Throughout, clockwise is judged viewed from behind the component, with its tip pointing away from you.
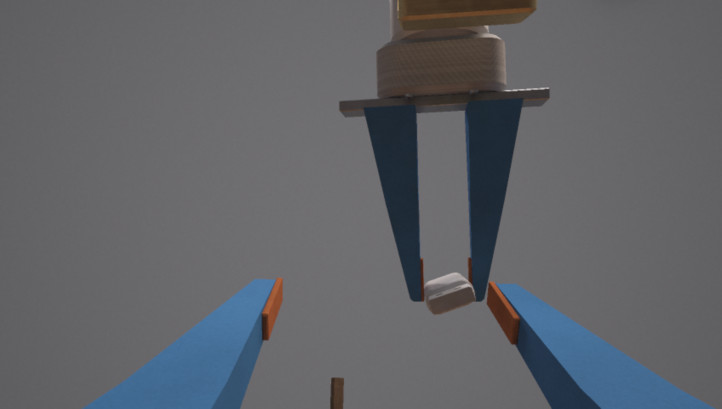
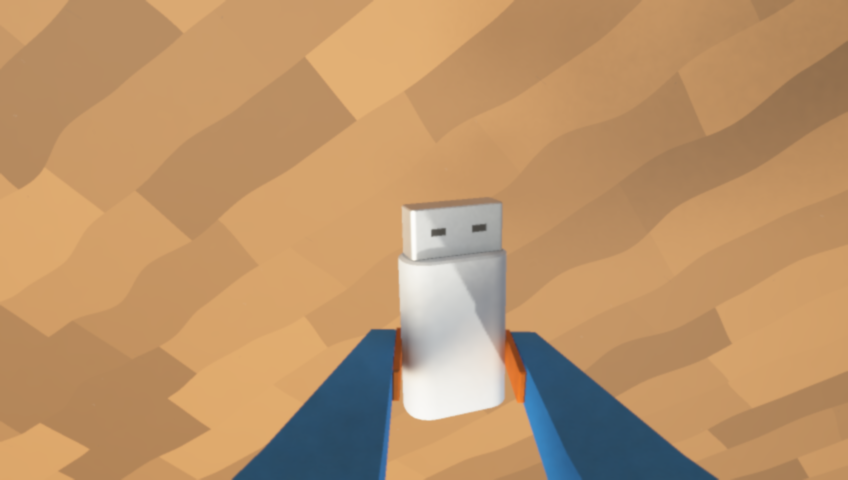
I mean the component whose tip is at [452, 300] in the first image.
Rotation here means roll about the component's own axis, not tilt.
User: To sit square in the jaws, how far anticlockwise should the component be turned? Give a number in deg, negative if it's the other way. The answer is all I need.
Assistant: 19
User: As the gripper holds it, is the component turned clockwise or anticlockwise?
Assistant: Clockwise
